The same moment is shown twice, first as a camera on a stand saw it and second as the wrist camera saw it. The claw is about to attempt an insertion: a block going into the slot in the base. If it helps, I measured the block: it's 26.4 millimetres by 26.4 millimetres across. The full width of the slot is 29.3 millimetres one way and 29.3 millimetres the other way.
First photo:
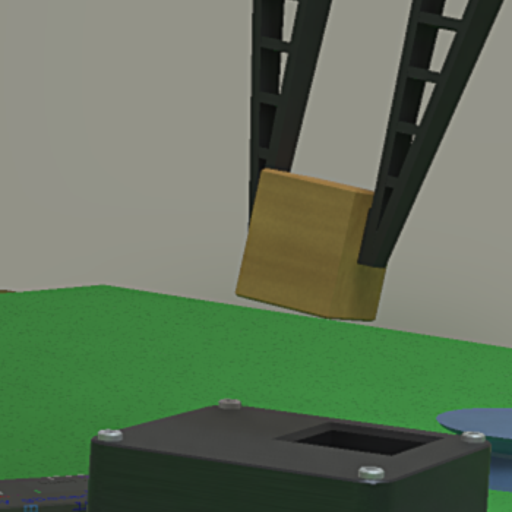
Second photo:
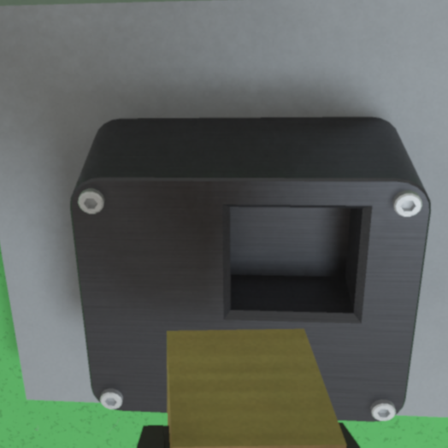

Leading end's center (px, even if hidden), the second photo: (233, 384)
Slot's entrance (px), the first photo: (359, 438)
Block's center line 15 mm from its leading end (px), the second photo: (243, 438)
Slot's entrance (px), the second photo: (293, 265)
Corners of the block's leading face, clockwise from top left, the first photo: (237, 296), (285, 300), (371, 322), (326, 319)
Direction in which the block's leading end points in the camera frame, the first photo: [-0.21, 0.98, -0.03]
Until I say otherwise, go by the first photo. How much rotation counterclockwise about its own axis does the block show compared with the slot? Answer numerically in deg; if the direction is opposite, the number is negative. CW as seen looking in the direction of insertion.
-2
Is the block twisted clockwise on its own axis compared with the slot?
Yes
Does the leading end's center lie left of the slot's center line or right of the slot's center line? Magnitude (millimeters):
Left, 15.4 mm
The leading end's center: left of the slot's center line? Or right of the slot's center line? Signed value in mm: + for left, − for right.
15.4
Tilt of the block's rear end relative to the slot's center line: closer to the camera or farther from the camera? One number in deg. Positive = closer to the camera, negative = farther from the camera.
-3
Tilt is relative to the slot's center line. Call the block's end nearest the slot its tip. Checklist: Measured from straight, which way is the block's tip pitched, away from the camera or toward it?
The tip is pitched 3° toward the camera.
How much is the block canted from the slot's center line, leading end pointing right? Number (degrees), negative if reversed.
-9
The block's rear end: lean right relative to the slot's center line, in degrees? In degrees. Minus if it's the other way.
9
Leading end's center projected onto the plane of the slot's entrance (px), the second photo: (233, 287)
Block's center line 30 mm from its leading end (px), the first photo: (331, 191)
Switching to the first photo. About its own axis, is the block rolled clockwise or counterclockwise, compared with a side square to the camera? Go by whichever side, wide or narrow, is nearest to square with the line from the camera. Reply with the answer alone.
Clockwise
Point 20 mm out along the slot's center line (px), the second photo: (301, 323)
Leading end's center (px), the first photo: (305, 309)
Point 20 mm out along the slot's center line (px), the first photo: (364, 358)
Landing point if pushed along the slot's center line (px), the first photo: (297, 434)
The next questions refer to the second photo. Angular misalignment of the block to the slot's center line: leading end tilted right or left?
Left
